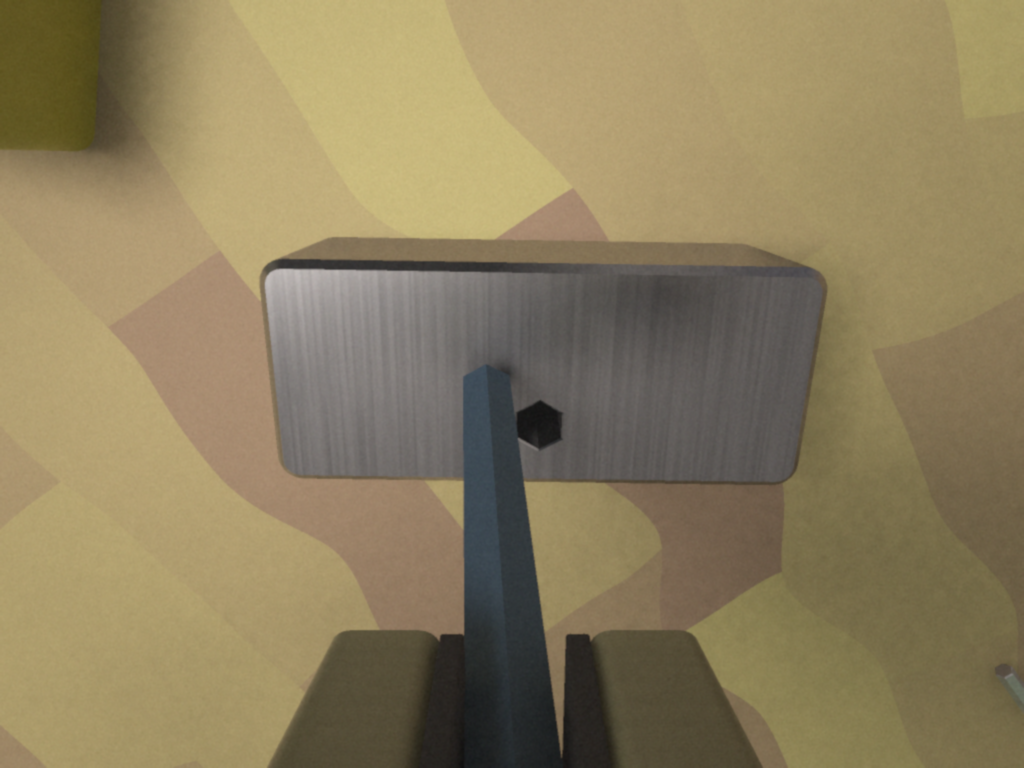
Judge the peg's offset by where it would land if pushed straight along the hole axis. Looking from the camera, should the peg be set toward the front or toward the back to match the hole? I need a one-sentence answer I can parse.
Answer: It should be set toward the back.
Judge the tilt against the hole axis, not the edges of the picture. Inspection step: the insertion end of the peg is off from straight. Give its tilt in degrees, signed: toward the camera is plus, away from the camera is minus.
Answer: 10°
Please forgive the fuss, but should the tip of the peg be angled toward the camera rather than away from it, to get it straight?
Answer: No
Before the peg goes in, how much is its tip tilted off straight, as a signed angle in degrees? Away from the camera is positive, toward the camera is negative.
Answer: -10°
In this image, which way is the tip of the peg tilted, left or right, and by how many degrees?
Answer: Left, 4 degrees
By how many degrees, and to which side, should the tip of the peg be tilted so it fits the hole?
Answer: 4° to the right
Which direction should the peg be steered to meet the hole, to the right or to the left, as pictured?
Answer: It should be steered to the right.
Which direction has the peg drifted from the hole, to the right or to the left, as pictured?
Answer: It has drifted to the left.
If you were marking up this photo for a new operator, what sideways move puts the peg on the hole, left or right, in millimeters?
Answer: Right, 8.0 mm
